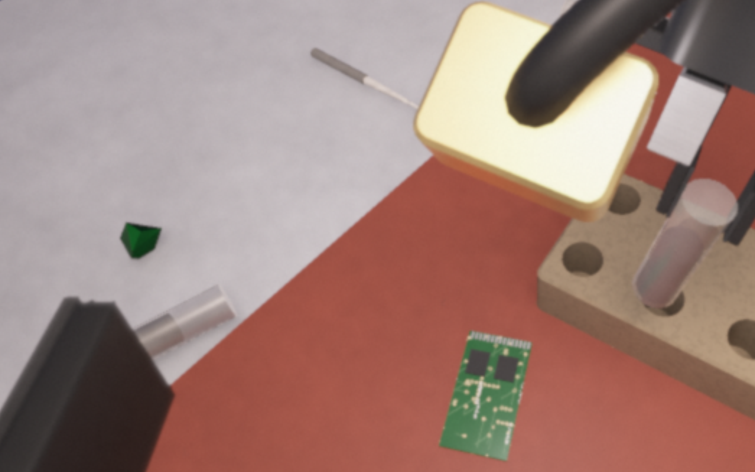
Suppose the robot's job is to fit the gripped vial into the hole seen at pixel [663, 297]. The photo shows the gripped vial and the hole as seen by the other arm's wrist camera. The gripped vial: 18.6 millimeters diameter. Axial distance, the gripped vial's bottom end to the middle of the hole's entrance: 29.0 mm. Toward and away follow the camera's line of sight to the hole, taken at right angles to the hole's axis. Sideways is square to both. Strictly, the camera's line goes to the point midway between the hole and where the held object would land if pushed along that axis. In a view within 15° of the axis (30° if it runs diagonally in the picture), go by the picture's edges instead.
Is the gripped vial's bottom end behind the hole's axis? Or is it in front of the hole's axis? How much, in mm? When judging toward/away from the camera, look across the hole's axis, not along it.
14.4 mm in front

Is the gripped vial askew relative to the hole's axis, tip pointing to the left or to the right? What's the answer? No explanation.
Left

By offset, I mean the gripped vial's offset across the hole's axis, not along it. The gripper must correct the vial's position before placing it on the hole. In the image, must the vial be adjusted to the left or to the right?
To the right

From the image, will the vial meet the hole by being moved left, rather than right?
No

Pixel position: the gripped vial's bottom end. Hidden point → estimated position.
(653, 288)

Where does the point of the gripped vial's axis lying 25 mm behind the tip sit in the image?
(673, 258)

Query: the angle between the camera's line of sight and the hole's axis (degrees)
31

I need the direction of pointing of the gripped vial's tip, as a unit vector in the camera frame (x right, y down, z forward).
[-0.08, 0.50, 0.86]

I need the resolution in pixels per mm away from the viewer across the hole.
1.9

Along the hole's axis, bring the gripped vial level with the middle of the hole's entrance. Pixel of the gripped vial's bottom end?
(643, 320)

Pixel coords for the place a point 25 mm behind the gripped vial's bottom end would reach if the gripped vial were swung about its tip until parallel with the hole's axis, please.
(664, 256)

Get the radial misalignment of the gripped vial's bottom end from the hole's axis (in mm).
15.2
